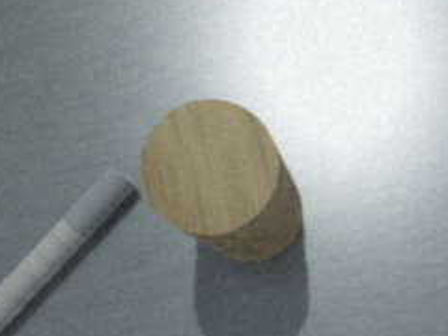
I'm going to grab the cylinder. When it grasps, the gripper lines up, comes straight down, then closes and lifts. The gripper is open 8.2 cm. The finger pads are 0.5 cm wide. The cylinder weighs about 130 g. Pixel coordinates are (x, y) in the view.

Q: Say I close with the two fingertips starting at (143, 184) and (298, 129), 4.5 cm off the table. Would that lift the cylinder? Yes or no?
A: Yes
